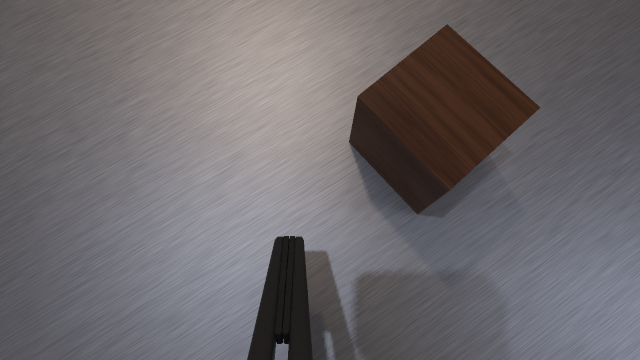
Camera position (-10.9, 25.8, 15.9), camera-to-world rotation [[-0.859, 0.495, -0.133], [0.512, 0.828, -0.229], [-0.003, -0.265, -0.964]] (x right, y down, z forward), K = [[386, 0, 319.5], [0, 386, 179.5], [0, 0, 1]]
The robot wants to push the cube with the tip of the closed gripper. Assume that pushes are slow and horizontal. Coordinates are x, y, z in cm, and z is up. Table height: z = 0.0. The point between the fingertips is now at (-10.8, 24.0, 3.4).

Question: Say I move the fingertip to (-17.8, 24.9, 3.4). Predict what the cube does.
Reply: It slides, and turns counterclockwise by about 35° (seen from above).
